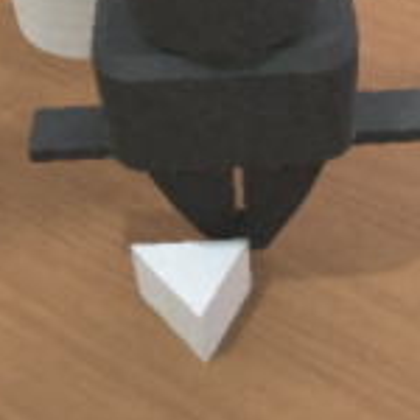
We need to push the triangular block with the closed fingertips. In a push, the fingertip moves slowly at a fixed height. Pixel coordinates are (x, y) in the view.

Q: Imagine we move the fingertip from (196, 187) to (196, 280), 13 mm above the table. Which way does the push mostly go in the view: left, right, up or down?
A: down

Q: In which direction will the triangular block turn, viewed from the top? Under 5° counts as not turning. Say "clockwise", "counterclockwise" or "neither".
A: neither
